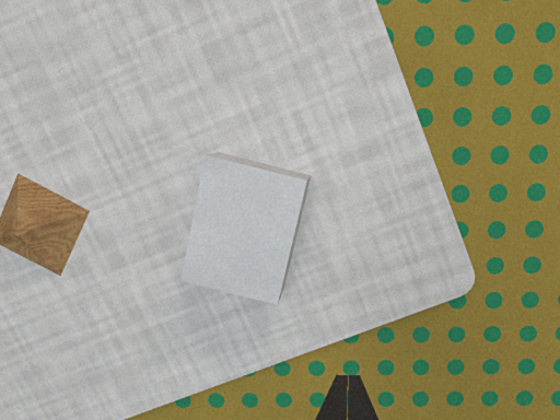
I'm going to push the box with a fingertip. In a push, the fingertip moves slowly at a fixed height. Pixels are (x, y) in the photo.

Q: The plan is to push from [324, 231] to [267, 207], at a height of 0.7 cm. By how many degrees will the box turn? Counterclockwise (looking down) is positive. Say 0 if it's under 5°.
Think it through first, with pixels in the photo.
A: In the photo, it goes mostly left.
The center of mass is at [247, 226].
The push's line passes above the center of mass.
Pushing left, above the center of mass, turns it counterclockwise.
Answer: 23
